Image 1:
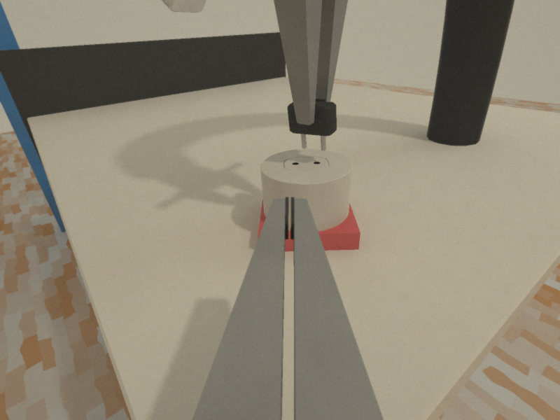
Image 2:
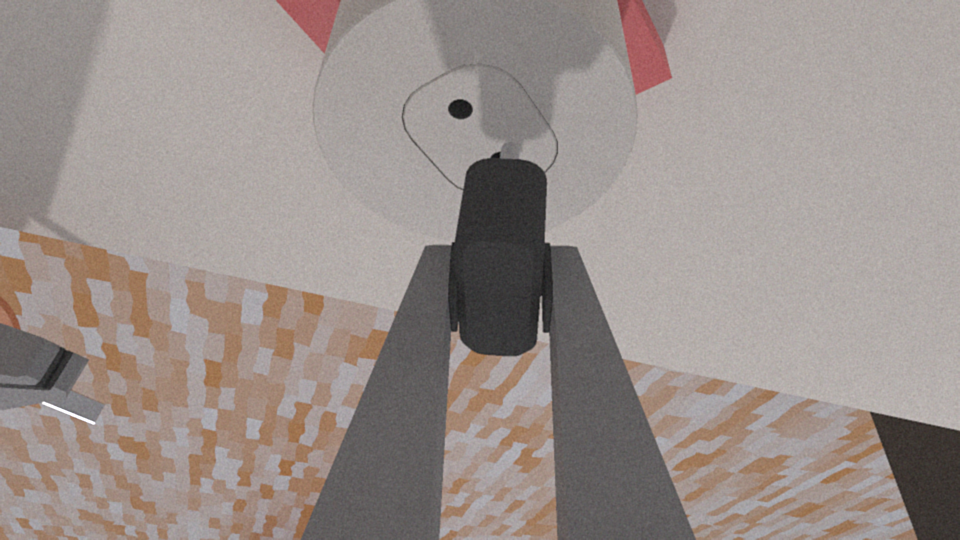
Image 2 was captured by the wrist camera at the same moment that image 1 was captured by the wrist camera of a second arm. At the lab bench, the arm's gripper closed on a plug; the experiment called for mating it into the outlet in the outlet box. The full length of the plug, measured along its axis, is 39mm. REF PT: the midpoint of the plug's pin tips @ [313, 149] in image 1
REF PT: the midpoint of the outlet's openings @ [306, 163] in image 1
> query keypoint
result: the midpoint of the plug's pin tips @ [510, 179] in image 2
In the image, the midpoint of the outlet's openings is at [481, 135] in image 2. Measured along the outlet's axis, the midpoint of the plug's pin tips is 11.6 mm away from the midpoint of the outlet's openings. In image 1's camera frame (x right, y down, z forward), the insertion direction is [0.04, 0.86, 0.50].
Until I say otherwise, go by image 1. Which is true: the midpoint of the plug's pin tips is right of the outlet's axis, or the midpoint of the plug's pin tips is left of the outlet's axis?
Right
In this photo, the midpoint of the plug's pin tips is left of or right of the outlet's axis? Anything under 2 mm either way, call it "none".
Right
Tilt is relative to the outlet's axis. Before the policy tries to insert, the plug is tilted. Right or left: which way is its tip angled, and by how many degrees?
Right, 4 degrees
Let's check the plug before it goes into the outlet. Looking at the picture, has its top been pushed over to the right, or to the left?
Left
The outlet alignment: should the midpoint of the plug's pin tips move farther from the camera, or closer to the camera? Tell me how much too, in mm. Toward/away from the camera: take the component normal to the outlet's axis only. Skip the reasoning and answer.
Closer, 4.5 mm
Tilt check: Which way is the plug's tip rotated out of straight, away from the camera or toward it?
The tip is rotated 2° away from the camera.
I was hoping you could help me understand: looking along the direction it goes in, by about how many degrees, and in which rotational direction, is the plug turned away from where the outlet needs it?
32° clockwise
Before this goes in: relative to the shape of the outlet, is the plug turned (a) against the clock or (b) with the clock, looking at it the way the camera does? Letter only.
b
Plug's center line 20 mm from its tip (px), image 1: [312, 126]
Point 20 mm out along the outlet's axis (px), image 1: [306, 141]
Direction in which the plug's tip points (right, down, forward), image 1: [0.12, 0.84, 0.53]
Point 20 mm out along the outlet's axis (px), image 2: [479, 191]
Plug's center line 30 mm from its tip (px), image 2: [501, 270]
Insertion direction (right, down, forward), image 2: [0.03, -0.77, 0.63]
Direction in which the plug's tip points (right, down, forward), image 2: [0.09, -0.74, 0.66]
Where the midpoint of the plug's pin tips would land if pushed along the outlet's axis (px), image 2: [509, 147]
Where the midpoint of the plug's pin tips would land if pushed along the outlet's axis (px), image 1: [313, 161]
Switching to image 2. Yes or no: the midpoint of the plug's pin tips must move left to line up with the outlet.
Yes
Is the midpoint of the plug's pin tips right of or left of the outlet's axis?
Right
